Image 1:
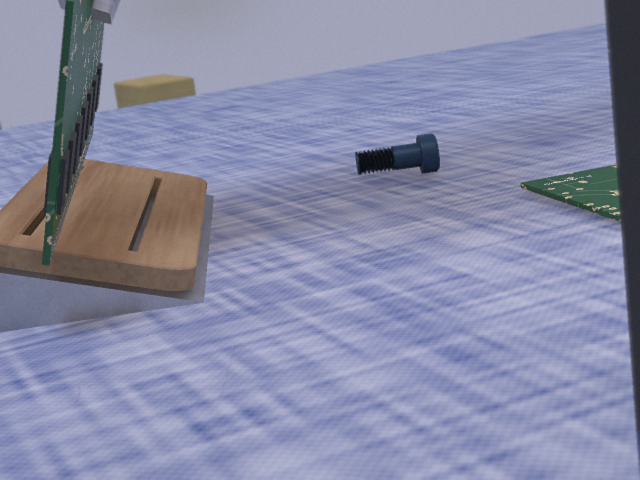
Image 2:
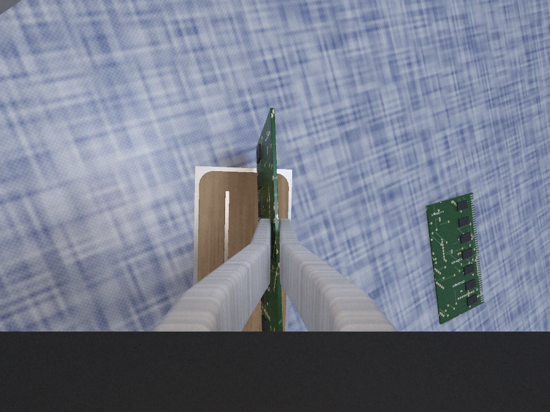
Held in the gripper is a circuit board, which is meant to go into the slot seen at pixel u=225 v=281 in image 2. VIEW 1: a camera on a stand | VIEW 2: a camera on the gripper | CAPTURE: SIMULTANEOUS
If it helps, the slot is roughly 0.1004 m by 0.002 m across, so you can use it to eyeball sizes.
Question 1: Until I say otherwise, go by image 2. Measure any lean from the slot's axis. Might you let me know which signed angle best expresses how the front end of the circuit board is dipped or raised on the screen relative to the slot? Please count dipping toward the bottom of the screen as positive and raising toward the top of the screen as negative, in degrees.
+8°
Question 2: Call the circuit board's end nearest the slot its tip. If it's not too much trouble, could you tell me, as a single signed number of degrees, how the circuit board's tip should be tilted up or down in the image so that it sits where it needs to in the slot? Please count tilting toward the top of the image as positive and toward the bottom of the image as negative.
+8°
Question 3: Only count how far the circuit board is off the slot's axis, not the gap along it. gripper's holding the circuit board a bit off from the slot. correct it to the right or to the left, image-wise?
to the left
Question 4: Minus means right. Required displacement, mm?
18.7 mm
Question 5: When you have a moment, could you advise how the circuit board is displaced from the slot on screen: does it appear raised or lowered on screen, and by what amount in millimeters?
Raised, 25.1 mm
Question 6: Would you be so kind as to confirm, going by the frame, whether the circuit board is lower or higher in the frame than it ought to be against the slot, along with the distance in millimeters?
Higher, 25.1 mm
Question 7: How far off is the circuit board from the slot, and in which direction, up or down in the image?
25.1 mm up
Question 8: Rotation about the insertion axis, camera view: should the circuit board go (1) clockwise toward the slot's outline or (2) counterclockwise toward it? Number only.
1
